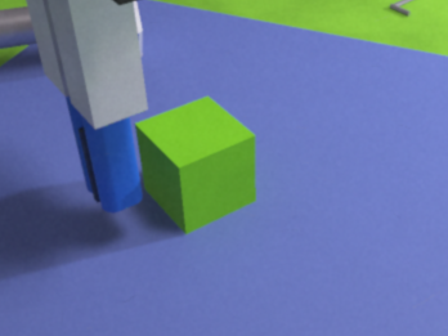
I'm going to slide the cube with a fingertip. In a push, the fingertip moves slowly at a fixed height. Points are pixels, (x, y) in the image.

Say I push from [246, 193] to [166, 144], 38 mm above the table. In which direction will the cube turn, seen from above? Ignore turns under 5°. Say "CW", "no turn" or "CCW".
CW
